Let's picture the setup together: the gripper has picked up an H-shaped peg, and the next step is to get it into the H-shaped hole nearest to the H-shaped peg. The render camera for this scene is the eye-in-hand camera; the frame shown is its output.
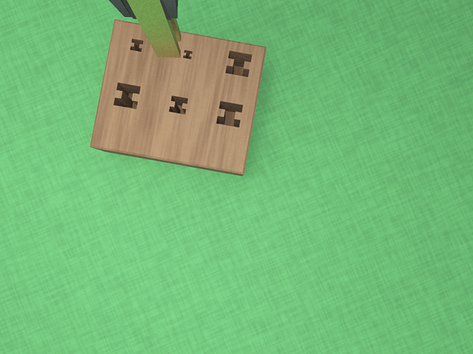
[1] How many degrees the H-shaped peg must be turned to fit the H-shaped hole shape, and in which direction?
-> 9° clockwise

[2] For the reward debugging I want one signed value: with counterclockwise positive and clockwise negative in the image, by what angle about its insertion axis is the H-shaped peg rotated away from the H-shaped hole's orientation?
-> 9°

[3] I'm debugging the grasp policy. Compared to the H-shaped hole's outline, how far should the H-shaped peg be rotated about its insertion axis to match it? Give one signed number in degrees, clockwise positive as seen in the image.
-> 9°

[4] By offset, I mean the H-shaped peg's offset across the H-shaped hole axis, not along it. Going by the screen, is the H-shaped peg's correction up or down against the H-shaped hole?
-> The correction is down on the screen.

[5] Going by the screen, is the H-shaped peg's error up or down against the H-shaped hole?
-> The error is up on the screen.

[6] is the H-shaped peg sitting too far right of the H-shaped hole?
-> yes

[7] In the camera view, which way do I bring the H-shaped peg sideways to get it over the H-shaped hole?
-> To the left

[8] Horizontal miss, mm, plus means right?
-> 6.8 mm
